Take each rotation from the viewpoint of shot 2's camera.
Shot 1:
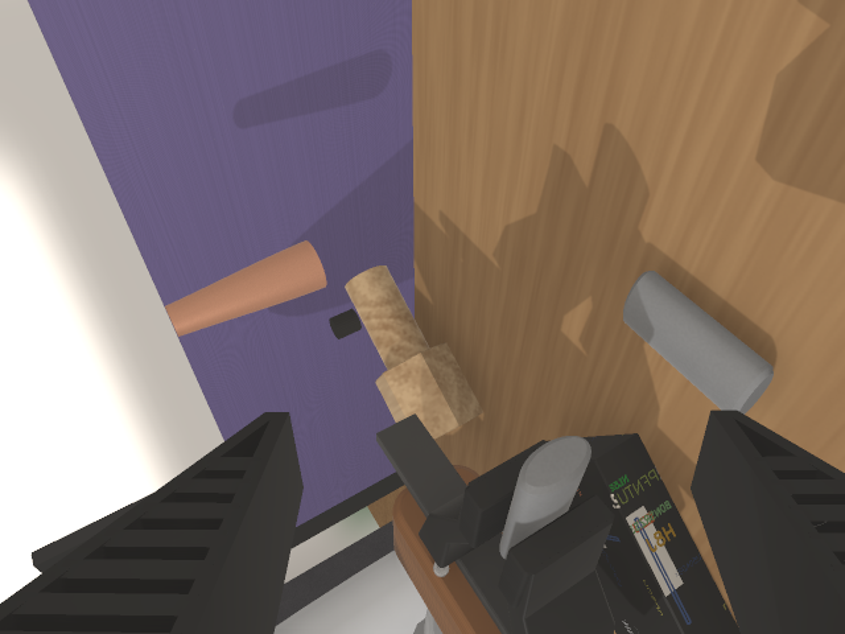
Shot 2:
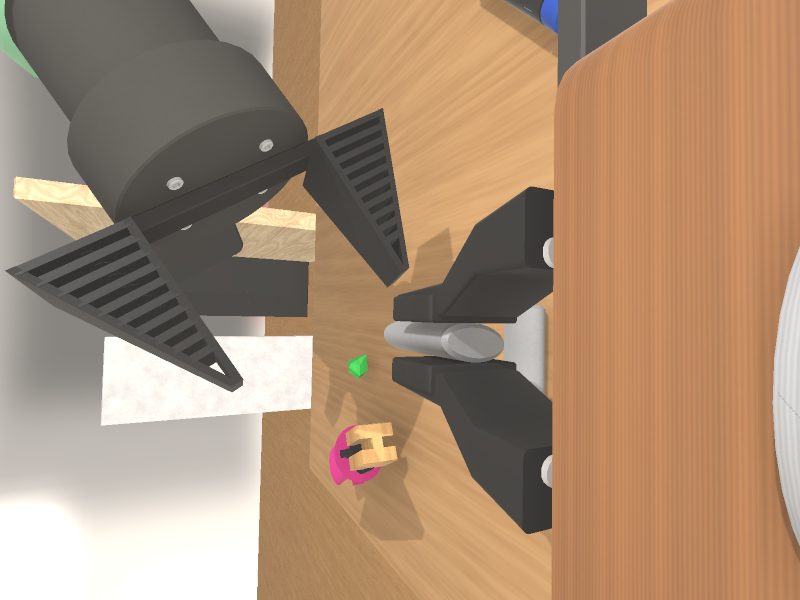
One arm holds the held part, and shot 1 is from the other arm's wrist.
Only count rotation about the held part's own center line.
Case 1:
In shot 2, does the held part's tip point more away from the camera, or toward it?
Away
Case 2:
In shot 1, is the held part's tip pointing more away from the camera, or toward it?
Toward
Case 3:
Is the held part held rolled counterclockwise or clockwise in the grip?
Clockwise
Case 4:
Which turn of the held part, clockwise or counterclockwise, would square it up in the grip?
Counterclockwise
